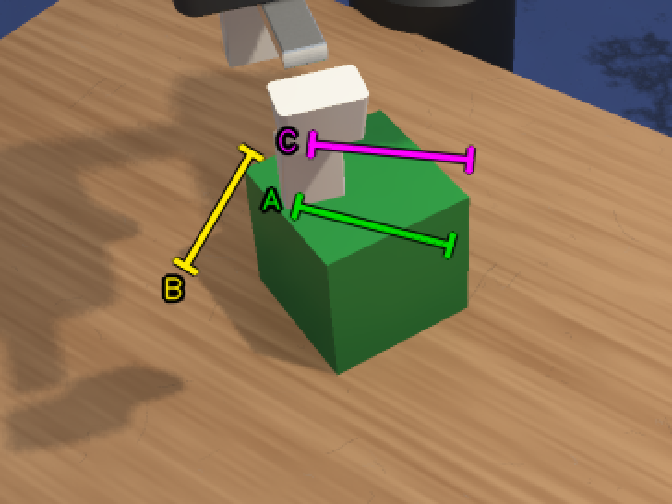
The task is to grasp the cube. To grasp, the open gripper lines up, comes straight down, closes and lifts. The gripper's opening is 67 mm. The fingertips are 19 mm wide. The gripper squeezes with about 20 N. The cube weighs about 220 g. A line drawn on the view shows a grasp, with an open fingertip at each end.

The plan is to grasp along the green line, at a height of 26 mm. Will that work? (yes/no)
no
